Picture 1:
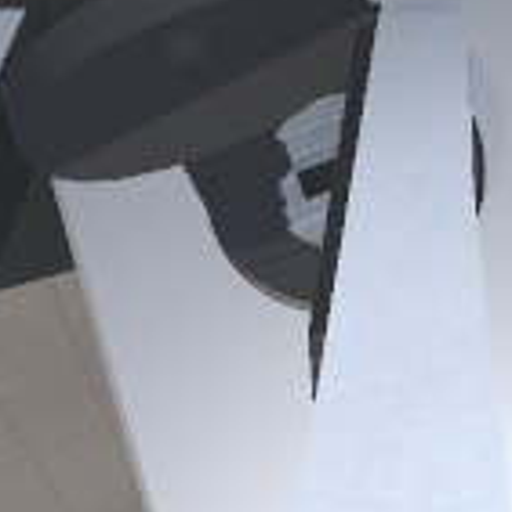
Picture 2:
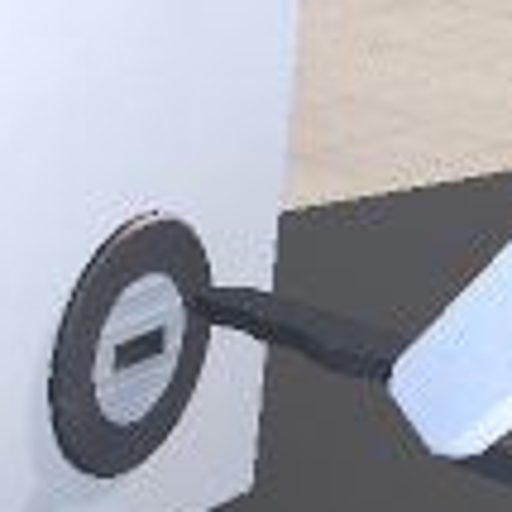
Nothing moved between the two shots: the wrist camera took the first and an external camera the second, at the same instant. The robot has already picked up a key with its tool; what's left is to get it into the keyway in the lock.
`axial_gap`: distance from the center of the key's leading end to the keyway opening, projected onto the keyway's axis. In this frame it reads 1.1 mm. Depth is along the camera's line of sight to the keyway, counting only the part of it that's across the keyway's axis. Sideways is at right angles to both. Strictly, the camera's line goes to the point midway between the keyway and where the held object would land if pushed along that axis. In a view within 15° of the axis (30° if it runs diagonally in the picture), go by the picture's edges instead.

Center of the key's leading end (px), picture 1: (271, 230)
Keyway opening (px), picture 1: (344, 170)
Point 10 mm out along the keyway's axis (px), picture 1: (333, 133)
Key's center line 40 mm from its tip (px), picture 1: (188, 48)
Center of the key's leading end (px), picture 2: (199, 300)
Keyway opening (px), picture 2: (139, 349)
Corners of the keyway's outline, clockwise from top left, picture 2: (114, 345), (165, 324), (163, 352), (112, 374)
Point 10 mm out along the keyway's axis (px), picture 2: (235, 378)
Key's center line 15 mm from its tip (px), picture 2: (345, 347)
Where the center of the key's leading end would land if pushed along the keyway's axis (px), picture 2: (189, 296)
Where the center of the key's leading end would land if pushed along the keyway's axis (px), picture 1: (273, 233)
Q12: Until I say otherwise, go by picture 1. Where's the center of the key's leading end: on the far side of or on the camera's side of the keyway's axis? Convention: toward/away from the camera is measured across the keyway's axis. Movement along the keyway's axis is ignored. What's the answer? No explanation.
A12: Camera's side
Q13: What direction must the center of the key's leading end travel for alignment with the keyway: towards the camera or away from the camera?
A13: Away
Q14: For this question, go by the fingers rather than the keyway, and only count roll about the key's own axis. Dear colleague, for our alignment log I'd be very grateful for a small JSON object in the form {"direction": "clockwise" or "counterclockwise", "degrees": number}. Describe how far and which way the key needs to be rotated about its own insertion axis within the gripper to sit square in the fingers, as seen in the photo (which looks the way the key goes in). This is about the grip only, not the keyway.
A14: {"direction": "clockwise", "degrees": 24}
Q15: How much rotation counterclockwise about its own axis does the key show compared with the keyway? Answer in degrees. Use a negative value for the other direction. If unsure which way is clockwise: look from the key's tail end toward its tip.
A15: 3
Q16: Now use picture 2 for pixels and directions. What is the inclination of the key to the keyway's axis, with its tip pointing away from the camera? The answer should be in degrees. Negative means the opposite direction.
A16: -1
